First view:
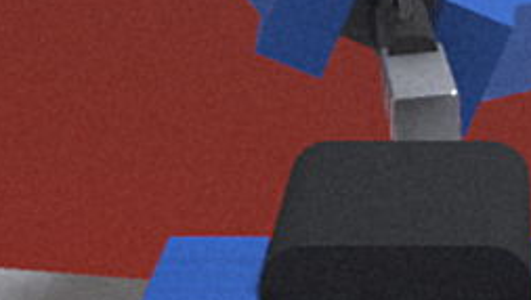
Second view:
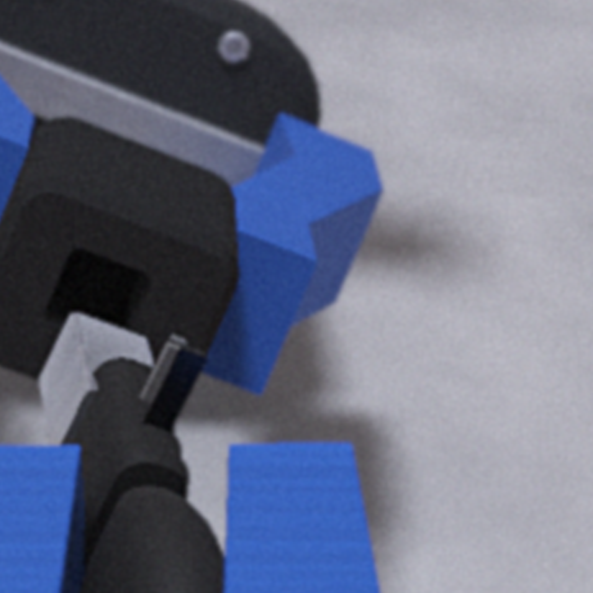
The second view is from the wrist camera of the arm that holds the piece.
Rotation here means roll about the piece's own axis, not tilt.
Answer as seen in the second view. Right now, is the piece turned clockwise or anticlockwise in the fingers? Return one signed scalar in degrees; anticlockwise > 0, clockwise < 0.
-27

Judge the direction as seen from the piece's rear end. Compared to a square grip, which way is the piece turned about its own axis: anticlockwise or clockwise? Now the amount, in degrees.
Clockwise, 27°

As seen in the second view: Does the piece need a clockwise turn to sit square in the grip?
No

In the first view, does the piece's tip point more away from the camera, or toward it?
Toward

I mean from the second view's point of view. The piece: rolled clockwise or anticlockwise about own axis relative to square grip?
Clockwise

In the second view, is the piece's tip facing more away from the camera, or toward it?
Away
